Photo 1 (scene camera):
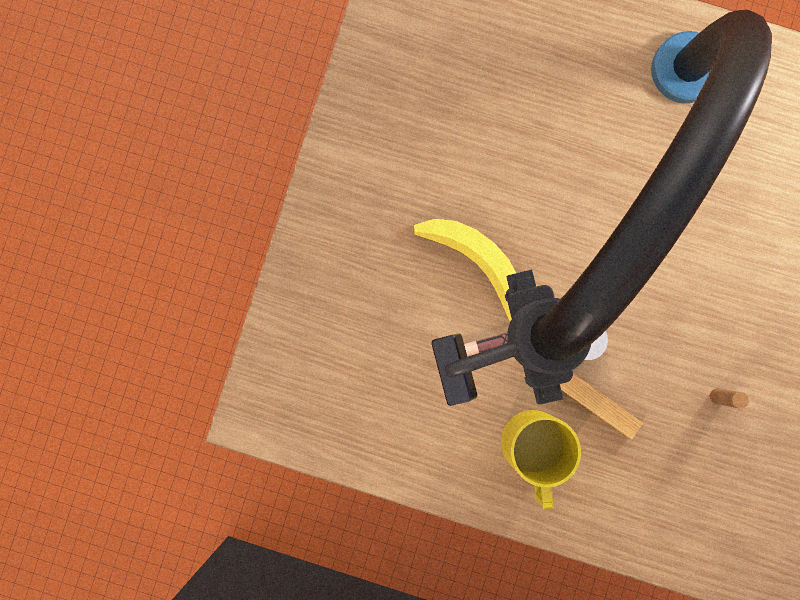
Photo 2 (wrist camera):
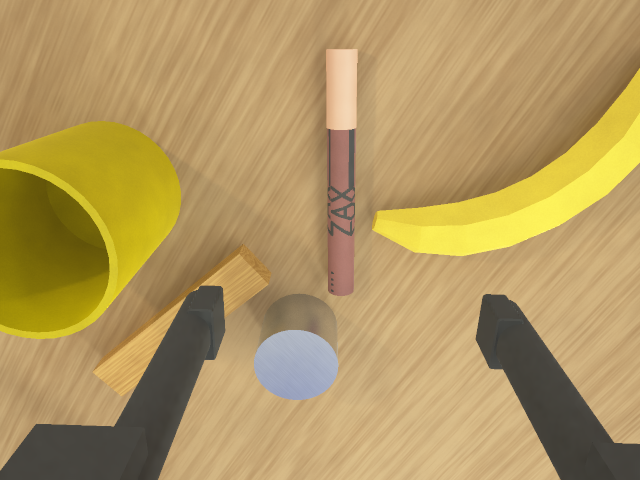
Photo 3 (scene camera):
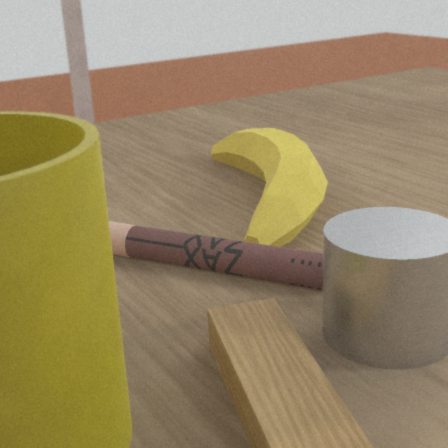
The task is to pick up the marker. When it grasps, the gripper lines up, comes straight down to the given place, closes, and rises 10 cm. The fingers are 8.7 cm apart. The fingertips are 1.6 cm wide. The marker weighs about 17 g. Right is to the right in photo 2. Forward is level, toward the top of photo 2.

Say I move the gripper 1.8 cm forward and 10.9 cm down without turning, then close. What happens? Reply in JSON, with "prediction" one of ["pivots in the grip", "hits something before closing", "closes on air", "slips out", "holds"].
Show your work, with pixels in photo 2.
Open fingertips: (261, 176) and (425, 181)
Their height above the table: 2.6 cm
Way in: clear.
Between the pads: nothing. They close 1.0 cm short of it.
Answer: {"prediction": "closes on air"}

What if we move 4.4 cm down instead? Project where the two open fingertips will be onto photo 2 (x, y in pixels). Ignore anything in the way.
(244, 256) and (450, 262)

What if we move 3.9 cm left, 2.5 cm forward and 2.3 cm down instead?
(126, 216) and (362, 223)

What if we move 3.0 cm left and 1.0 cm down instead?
(147, 294) and (387, 302)

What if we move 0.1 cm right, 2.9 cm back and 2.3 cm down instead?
(244, 343) and (457, 350)
